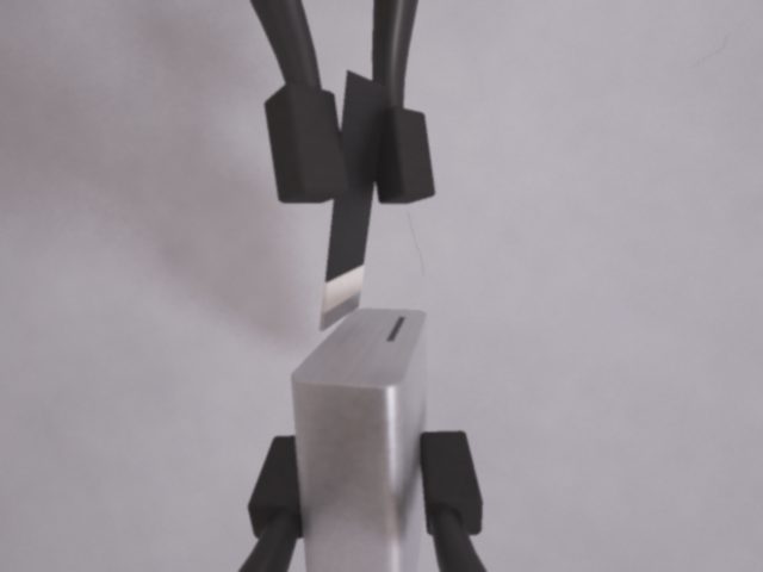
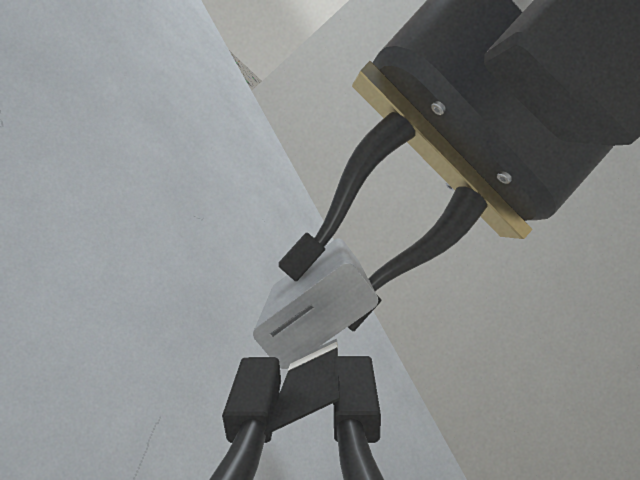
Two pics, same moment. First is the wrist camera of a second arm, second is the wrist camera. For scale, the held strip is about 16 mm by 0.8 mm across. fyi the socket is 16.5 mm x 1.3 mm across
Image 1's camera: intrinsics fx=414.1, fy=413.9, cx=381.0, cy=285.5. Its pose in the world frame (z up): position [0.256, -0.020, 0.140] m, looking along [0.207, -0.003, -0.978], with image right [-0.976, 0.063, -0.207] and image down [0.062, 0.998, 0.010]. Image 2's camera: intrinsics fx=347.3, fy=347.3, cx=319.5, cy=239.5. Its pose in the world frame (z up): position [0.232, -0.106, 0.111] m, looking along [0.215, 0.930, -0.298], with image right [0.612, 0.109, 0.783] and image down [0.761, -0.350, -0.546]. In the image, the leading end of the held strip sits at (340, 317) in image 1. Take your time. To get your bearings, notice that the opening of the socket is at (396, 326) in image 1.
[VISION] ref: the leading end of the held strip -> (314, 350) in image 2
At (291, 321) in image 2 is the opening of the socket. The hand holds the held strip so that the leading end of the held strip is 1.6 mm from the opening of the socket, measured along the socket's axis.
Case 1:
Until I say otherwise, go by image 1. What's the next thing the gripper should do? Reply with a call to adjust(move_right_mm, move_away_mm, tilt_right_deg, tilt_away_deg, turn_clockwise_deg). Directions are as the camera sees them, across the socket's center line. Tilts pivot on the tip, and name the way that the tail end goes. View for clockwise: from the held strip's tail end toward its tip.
adjust(11.5, -2.5, -9, 8, -11)
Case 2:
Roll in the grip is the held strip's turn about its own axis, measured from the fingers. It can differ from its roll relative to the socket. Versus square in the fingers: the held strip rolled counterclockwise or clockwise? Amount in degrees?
24.5 deg counterclockwise
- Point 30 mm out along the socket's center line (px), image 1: (393, 176)
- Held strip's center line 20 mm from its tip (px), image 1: (351, 224)
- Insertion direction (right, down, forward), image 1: [0.02, 0.98, 0.22]
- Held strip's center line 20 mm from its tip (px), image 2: (310, 371)
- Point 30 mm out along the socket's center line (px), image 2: (282, 371)
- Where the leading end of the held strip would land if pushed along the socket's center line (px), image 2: (314, 347)
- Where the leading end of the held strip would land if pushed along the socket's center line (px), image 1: (340, 325)
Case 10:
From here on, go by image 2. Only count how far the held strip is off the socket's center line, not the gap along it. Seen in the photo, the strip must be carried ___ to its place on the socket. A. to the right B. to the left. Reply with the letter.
B
